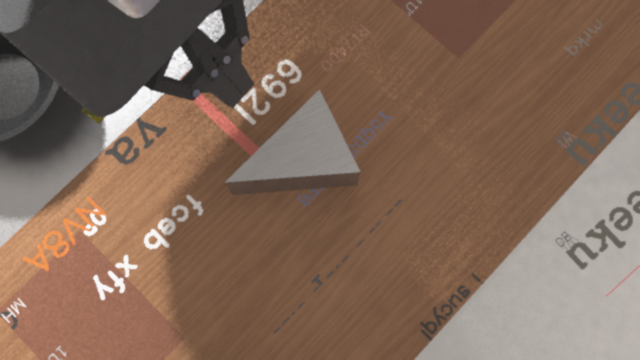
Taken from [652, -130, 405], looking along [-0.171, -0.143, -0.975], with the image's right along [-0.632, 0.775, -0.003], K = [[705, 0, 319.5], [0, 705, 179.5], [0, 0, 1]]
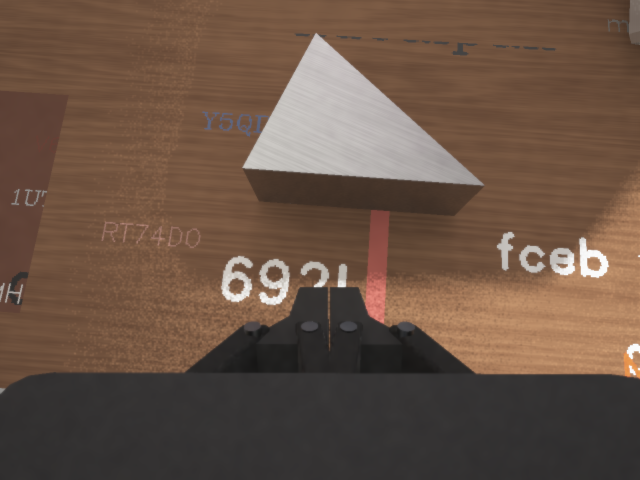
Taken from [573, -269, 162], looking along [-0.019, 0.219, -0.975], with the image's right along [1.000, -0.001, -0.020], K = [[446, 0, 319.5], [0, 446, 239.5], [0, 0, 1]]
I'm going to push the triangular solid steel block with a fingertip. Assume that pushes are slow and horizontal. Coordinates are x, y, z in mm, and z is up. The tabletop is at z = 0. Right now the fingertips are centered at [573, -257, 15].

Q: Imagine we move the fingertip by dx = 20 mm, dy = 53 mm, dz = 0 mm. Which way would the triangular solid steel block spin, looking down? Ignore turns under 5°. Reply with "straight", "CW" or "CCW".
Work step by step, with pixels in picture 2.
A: The push goes from [329, 302] to [385, 152].
In picture 2, it goes mostly up.
The center of mass is at [344, 148].
The push's line passes right of the center of mass.
Pushing up, right of the center of mass, turns it counterclockwise.
Answer: CCW

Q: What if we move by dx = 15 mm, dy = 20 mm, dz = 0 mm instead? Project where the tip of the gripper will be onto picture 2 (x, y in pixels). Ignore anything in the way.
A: [373, 242]
